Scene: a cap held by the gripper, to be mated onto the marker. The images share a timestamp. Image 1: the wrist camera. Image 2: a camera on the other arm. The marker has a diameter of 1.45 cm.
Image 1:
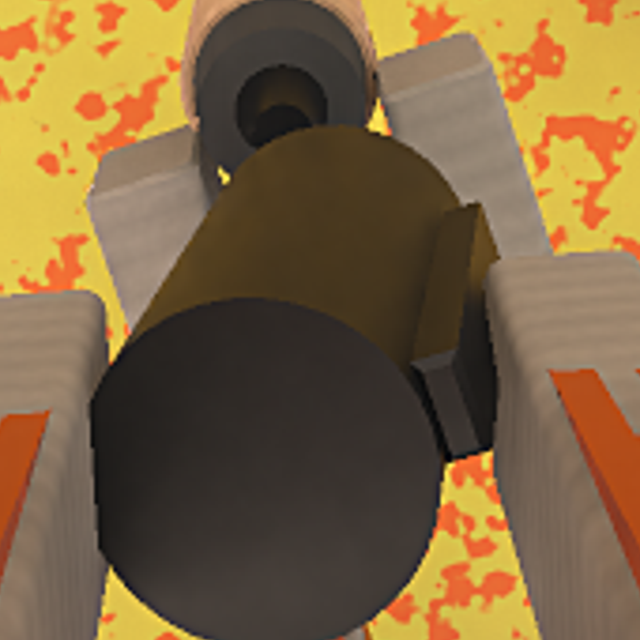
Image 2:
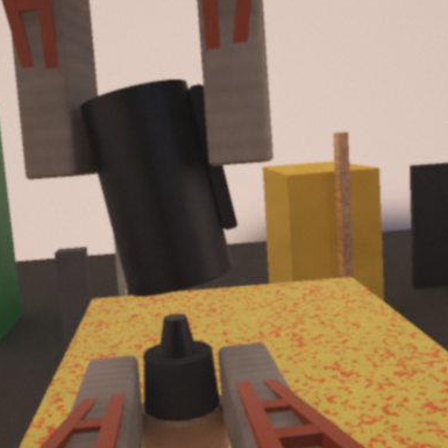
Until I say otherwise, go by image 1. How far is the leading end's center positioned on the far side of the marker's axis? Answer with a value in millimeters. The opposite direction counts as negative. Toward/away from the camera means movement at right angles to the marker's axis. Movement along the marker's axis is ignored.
6.8
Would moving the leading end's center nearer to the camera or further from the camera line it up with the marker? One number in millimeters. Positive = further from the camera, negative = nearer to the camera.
-6.8
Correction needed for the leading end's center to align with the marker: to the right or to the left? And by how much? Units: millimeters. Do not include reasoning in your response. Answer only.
Left, 3.2 mm
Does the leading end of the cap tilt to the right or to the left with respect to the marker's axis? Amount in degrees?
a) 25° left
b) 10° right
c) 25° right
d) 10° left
b
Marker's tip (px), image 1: (282, 132)
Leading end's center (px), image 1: (340, 255)
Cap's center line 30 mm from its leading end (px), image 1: (266, 452)
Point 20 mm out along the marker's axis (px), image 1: (286, 215)
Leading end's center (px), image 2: (181, 279)
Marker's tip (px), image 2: (175, 316)
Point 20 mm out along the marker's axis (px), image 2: (166, 211)
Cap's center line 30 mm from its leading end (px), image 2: (138, 110)
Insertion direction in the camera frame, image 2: [0.08, 0.99, 0.08]
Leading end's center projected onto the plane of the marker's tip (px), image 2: (185, 327)
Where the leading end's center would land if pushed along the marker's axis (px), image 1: (334, 218)
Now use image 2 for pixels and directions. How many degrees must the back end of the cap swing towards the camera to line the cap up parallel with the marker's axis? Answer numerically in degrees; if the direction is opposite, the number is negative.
2
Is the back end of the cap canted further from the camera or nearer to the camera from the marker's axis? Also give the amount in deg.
Further, 2°
